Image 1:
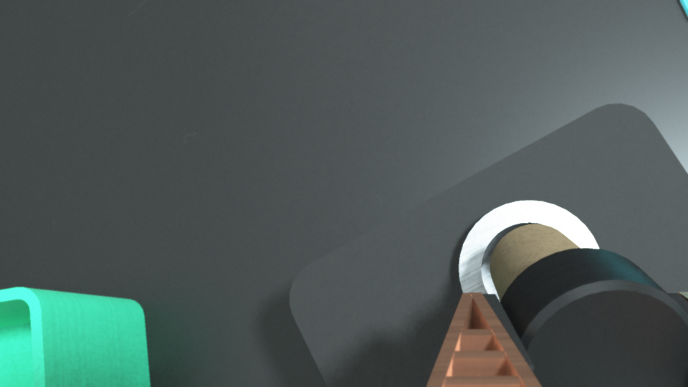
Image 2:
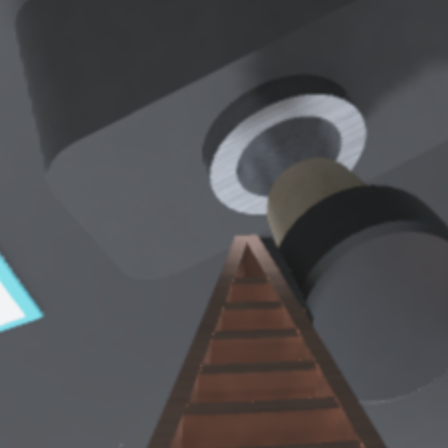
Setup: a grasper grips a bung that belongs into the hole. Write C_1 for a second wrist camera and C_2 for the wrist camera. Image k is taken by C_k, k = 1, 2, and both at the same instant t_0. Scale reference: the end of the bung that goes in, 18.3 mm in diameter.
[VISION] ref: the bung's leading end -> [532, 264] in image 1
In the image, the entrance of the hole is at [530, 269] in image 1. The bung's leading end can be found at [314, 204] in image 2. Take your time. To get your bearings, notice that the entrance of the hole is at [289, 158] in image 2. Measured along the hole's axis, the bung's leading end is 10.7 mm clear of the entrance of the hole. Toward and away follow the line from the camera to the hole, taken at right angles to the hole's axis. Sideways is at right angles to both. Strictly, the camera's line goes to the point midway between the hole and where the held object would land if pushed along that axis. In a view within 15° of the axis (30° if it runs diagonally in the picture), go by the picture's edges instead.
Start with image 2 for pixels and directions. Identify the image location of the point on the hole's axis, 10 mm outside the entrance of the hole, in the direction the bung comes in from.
[310, 201]
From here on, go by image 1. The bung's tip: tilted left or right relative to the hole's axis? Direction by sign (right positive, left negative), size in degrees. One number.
-9
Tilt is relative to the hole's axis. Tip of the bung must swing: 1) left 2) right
2
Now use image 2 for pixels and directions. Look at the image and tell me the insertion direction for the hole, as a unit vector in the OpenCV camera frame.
[-0.20, -0.67, 0.72]
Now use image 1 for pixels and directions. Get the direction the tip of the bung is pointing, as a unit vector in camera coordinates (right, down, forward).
[-0.02, -0.28, 0.96]
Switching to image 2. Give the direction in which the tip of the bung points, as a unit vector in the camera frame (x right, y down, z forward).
[-0.02, -0.28, 0.96]
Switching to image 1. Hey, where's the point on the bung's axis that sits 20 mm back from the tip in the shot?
[565, 310]
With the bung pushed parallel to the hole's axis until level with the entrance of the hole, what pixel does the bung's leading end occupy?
[528, 269]
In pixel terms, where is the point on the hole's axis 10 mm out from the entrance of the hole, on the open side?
[534, 265]
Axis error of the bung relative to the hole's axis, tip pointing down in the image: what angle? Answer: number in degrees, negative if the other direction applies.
-27
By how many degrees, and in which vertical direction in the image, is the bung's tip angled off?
27° up
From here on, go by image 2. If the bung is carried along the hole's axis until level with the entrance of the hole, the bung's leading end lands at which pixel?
[291, 157]
